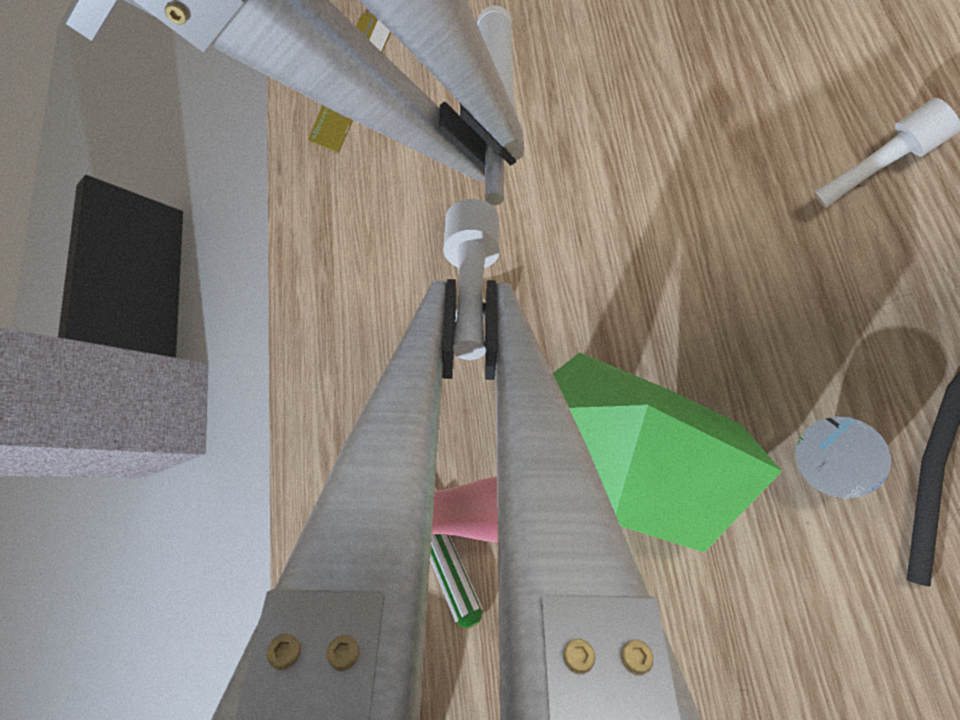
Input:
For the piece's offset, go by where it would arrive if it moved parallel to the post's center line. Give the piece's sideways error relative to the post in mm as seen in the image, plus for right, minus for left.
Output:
-6.1 mm
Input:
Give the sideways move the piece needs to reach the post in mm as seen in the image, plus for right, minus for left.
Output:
+6.1 mm
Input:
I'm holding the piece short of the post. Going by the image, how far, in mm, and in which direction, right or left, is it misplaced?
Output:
6.1 mm, left
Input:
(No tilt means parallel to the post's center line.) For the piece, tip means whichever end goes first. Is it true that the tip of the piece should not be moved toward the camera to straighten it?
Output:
No
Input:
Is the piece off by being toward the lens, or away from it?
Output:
Away from the lens, 2.5 mm.
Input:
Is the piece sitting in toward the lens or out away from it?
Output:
out
